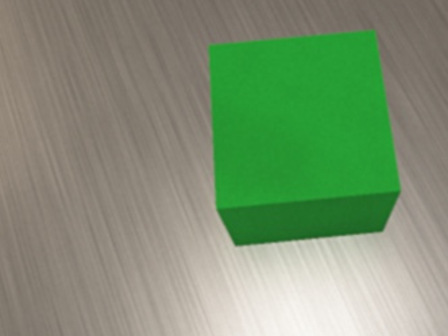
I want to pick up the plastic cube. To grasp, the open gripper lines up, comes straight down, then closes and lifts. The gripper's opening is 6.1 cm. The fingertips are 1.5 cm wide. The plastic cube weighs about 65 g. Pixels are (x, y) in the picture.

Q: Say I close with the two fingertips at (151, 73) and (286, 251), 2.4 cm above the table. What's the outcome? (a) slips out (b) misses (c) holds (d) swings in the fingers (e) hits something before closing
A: a
